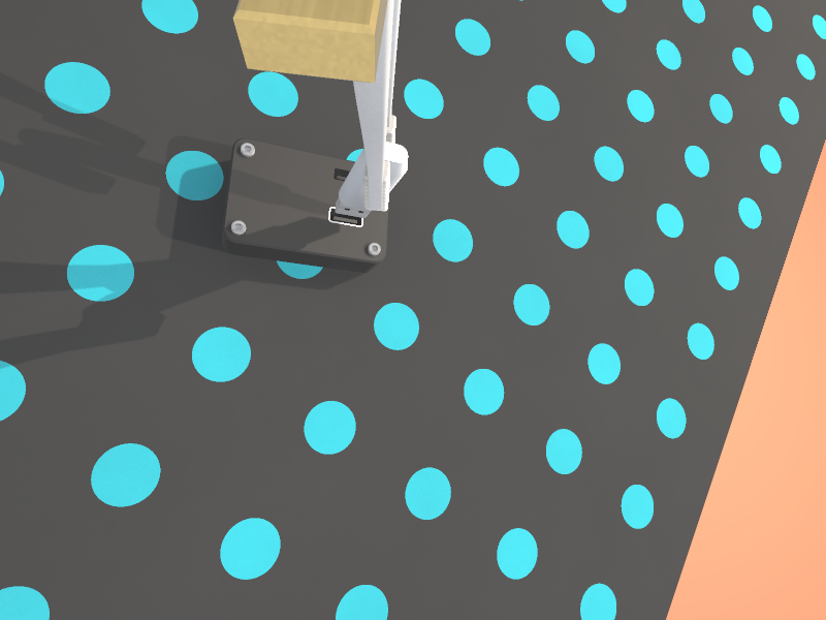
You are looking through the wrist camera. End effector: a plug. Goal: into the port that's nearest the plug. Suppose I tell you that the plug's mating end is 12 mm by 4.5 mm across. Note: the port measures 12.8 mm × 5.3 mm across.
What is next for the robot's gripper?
It's lined up and straight, so push it straight in.

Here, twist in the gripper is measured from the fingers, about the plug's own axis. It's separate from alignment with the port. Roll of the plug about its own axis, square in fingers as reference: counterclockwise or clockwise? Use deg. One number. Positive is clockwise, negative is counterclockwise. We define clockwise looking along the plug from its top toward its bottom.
-6.9

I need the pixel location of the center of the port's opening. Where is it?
(346, 217)

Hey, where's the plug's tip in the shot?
(350, 210)

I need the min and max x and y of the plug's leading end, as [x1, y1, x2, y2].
[334, 201, 366, 218]

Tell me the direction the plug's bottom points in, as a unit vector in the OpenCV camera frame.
[-0.36, 0.17, 0.92]

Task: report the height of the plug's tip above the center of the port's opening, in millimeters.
7.5

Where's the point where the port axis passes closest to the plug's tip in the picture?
(350, 210)

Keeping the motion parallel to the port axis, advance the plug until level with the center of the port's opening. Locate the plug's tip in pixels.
(346, 217)
